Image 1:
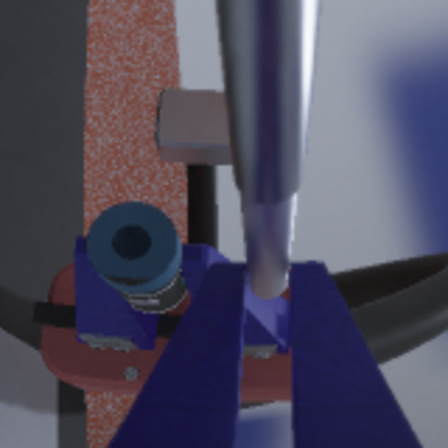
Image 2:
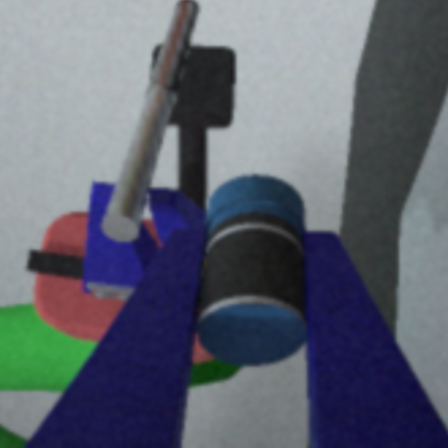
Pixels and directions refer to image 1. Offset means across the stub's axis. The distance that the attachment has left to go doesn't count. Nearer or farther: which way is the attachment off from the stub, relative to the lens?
Farther

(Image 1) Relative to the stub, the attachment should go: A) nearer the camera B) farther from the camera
A

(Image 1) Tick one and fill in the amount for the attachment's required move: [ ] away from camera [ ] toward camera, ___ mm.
Toward camera, 17 mm

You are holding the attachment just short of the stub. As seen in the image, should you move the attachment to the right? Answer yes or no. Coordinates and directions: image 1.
Yes
